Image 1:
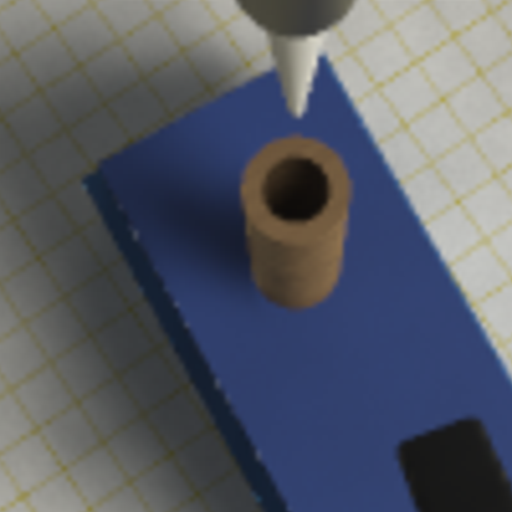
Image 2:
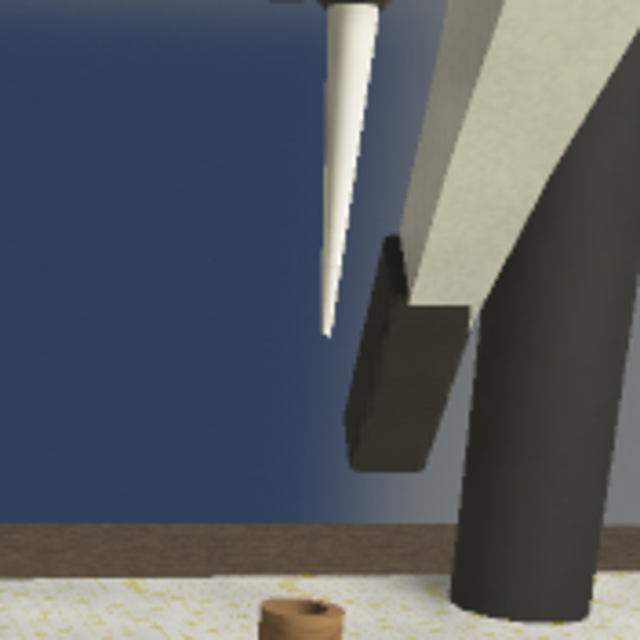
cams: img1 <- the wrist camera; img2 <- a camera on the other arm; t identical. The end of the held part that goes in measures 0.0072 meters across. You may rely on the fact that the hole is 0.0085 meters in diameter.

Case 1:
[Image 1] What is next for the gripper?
It's lined up and straight, so guide it straight in.
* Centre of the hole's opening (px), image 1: [296, 189]
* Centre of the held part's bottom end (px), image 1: [296, 108]
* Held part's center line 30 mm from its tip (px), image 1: [296, 29]
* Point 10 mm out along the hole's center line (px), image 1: [296, 173]
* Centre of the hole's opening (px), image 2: [302, 607]
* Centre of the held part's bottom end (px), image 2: [325, 335]
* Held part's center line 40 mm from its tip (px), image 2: [349, 50]
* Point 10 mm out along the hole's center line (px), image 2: [307, 546]
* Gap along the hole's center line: 43 mm
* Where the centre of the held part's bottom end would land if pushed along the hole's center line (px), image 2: [302, 607]
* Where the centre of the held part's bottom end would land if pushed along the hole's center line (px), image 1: [296, 189]
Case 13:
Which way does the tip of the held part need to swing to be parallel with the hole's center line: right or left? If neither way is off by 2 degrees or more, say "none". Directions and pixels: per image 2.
none
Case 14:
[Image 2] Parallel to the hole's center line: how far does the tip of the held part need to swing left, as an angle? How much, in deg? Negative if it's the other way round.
0
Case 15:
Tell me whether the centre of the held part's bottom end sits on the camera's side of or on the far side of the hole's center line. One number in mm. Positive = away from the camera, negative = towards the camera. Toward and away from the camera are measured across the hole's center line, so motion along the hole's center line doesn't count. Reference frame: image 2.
0
